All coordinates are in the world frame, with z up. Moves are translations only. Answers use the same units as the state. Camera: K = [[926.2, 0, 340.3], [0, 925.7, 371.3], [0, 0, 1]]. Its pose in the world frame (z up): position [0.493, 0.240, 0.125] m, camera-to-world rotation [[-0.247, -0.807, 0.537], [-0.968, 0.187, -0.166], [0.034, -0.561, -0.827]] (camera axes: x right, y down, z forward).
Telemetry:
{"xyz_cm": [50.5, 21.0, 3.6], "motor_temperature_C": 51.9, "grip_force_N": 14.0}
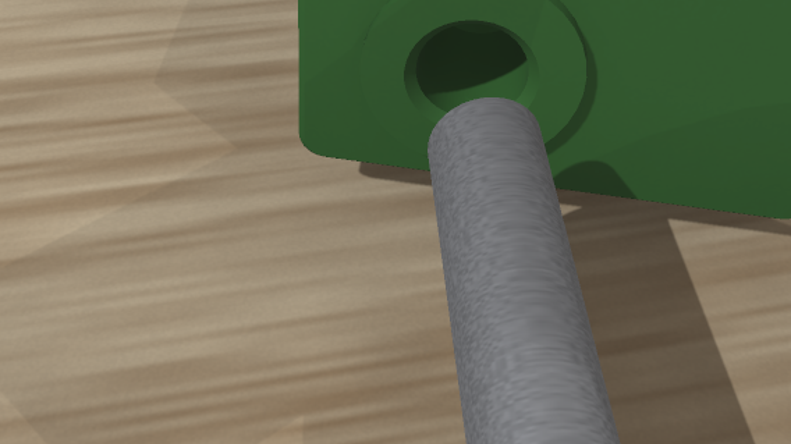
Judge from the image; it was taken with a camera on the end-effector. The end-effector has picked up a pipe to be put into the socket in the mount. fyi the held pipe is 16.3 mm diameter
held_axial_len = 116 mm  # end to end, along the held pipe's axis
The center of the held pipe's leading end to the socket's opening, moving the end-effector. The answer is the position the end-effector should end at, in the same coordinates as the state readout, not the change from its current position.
[52.0, 20.7, 3.5]
